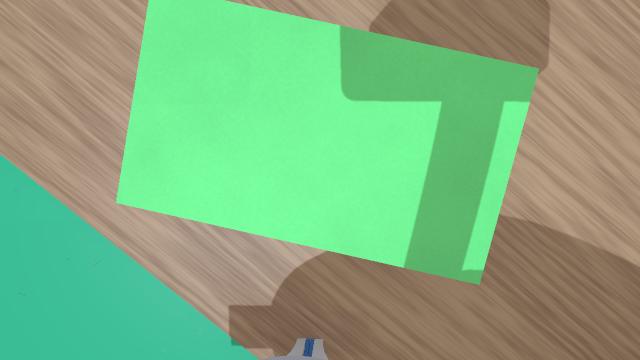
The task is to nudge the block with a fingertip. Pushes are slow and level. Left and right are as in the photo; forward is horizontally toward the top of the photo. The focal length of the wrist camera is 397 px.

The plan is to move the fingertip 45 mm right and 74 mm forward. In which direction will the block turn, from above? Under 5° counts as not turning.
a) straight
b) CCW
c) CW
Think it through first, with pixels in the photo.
The push goes from (310, 352) to (425, 173).
In the photo, it goes mostly up.
The center of mass is at (322, 138).
The push's line passes right of the center of mass.
Pushing up, right of the center of mass, turns it counterclockwise.
Answer: b
